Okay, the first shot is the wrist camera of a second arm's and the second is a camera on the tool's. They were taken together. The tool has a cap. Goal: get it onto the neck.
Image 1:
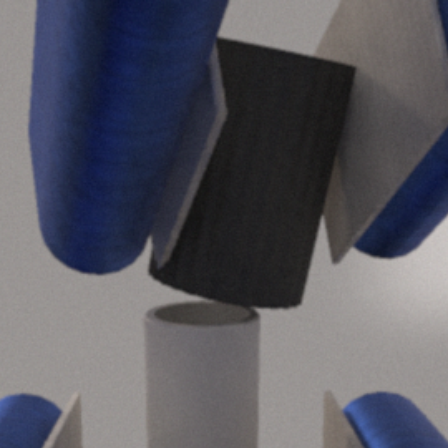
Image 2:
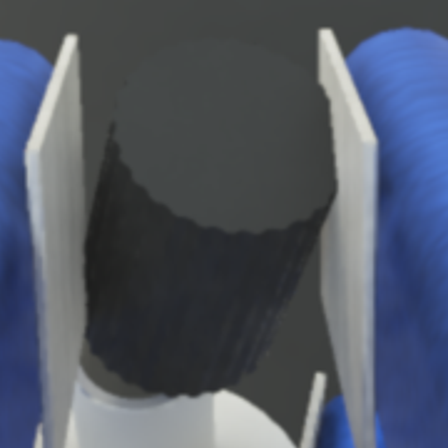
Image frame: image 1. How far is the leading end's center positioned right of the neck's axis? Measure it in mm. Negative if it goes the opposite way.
2.5
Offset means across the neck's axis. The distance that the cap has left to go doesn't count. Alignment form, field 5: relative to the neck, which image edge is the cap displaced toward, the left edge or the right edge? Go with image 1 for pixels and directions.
Right edge
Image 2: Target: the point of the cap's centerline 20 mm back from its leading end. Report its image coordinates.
(220, 168)
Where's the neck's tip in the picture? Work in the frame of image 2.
(138, 344)
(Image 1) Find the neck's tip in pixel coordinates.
(201, 313)
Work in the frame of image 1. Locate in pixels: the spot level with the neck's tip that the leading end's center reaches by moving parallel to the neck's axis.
(224, 306)
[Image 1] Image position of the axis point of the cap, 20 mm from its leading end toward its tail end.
(263, 97)
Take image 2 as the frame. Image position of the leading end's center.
(175, 304)
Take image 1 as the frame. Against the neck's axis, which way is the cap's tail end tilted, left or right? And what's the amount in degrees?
right, 11 degrees
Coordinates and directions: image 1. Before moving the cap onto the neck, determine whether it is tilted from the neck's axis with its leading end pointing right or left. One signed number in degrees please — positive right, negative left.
-11
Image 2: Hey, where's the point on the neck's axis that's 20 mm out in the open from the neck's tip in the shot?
(125, 202)
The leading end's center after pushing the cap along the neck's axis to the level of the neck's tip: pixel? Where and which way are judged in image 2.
(176, 319)
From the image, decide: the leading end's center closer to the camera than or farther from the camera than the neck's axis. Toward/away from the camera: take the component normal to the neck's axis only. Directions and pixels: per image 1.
farther
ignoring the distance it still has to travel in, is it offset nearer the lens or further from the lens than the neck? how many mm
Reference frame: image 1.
further from the lens, 3.1 mm
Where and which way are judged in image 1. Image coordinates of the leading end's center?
(225, 286)
